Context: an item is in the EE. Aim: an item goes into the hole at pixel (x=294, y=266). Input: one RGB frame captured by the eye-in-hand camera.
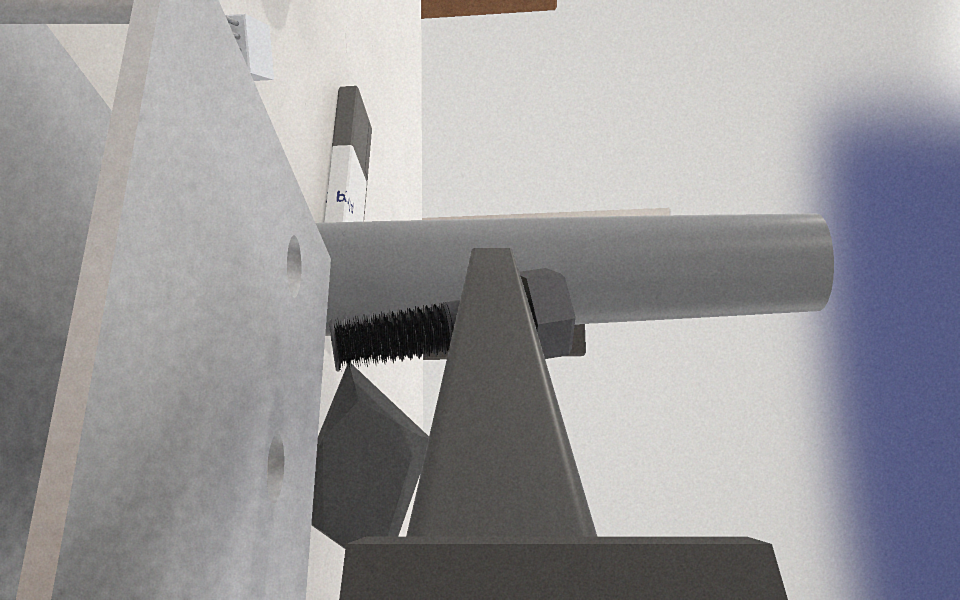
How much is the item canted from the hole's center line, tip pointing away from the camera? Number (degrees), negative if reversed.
-11

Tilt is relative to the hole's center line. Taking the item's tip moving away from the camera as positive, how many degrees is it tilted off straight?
-11°

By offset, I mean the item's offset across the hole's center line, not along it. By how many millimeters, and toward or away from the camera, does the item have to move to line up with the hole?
4.7 mm away from the camera.

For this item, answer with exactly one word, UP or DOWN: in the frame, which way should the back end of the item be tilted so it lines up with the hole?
DOWN

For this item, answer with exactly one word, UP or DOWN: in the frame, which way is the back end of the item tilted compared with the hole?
UP
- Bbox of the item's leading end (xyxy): [328, 319, 336, 371]
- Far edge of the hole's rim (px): (301, 268)
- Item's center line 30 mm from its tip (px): (531, 314)
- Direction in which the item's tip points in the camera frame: [-0.97, 0.14, -0.19]
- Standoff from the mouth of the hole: 6.6 mm
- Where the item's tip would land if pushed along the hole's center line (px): (286, 345)
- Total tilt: 14°
